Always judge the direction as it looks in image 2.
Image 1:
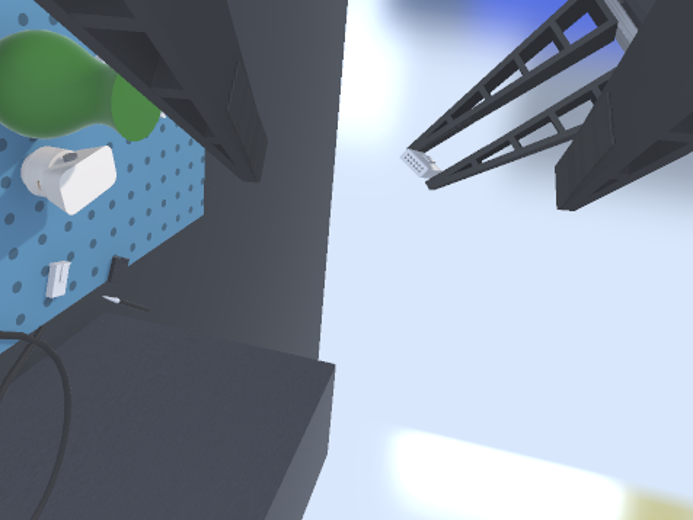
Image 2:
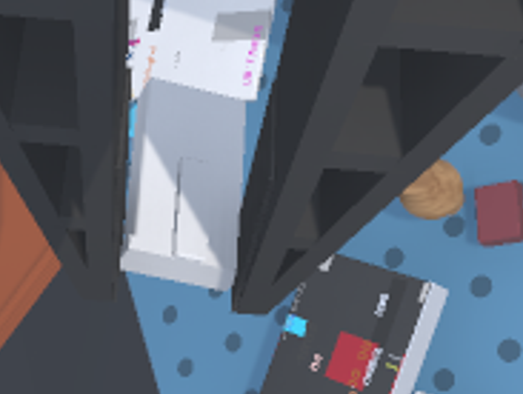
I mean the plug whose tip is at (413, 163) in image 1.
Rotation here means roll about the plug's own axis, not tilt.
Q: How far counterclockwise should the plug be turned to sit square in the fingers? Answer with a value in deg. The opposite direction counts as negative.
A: 16
